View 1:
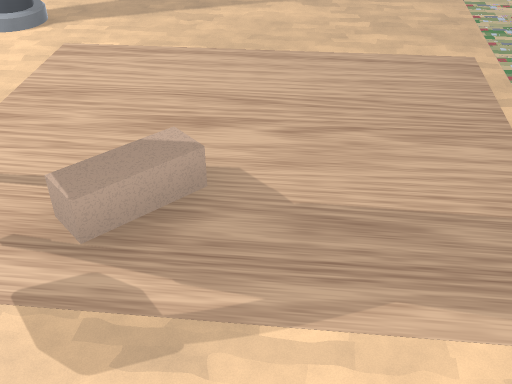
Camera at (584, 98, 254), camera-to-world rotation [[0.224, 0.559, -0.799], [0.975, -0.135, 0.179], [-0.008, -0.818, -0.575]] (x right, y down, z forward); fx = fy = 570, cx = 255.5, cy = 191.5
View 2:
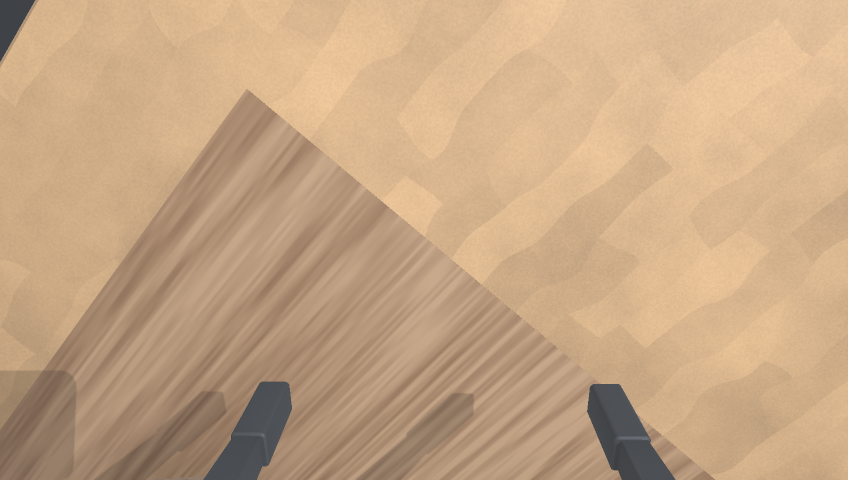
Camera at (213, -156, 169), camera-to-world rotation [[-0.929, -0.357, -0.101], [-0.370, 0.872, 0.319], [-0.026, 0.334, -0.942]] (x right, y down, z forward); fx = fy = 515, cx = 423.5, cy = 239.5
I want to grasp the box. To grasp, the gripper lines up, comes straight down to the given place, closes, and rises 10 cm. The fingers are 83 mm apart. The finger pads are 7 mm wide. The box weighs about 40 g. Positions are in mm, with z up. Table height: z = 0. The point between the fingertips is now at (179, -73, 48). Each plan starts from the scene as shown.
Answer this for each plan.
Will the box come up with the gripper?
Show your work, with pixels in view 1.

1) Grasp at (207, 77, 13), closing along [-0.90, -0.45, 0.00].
Open fingertips: (96, 156) and (149, 202)
Their height above the table: 13 mm
Way in: clear.
The fingers overlap it by 23 mm from their tips.
Width at the pads: 40 mm
Once gripped, the pads press on it head-on.
Weight: about 40 g
Center of mass: (130, 180), 2 mm horizontally from the middle of where it's gripped
The pads can hold that.
Answer: Yes

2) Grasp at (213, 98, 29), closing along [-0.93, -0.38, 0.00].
Open fingertips: (124, 138) and (174, 186)
Their height above the table: 29 mm
Way in: clear.
The fingers overlap it by 8 mm from their tips.
Width at the pads: 41 mm
Once gripped, the pads press on it about 5° from head-on.
Weight: about 40 g
Center of mass: (130, 180), 16 mm horizontally from the middle of where it's gripped
The pads can hold that.
Answer: Yes

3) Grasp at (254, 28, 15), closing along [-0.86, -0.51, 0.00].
Open fingertips: (22, 196) and (80, 250)
Their height above the table: 15 mm
Way in: clear.
Between the pads: nothing. They close 7 mm to the side of it.
Answer: No

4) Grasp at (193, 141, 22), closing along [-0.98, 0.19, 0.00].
Open fingertips: (202, 123) and (198, 176)
Their height above the table: 22 mm
Way in: clear.
The fingers overlap it by 14 mm from their tips.
They only catch its edge, so the first finger pushes it aside.
Answer: No

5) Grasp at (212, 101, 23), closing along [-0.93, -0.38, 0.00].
Open fingertips: (127, 144) and (177, 192)
Their height above the table: 23 mm
Way in: clear.
The fingers overlap it by 13 mm from their tips.
Width at the pads: 41 mm
Once gripped, the pads press on it about 5° from head-on.
Weight: about 40 g
Center of mass: (130, 180), 18 mm horizontally from the middle of where it's gripped
The pads can hold that.
Answer: Yes

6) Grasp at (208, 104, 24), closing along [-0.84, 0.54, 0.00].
Open fingertips: (126, 192) and (178, 136)
Their height above the table: 24 mm
Way in: a finger hits the box at (117, 177).
Answer: No

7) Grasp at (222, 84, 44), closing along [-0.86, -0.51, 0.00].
Open fingertips: (95, 131) and (159, 174)
Their height above the table: 44 mm
Way in: clear.
Between the pads: nothing. They close 8 mm short of it.
Answer: No

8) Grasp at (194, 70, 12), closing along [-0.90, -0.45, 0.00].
Open fingertips: (87, 151) and (138, 195)
Their height above the table: 12 mm
Way in: a finger hits the box at (128, 170).
Answer: No
